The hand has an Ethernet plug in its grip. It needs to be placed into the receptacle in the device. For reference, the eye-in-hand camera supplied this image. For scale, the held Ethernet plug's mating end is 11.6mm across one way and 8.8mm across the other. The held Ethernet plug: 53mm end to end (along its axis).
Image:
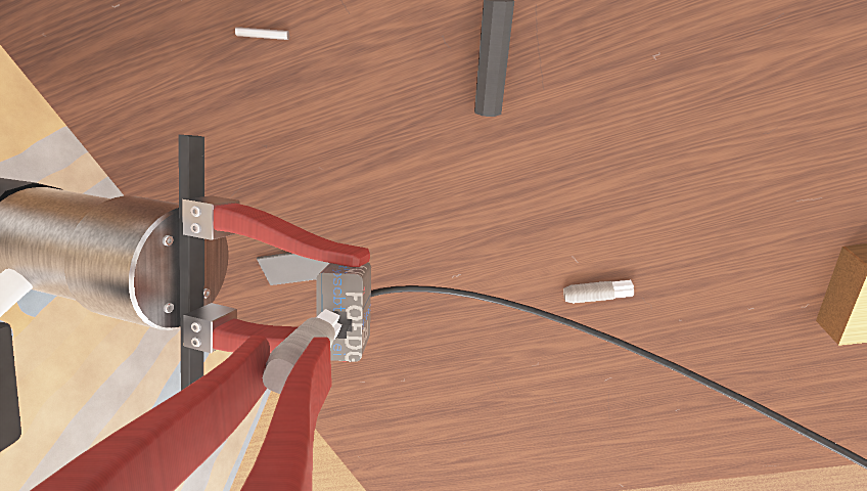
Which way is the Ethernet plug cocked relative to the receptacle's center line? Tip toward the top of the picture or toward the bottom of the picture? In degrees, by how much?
Down, 6°
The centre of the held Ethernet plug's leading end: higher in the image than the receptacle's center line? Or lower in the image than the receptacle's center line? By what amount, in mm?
Higher, 2.3 mm
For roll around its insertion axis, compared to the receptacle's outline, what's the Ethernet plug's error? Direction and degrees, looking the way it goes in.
Clockwise 21°
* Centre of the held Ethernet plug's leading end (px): [327, 324]
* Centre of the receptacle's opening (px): [338, 324]
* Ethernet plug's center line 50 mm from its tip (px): [283, 372]
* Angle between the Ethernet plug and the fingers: 6°
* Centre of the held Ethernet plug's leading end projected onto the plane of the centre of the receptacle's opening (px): [330, 319]
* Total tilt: 6°
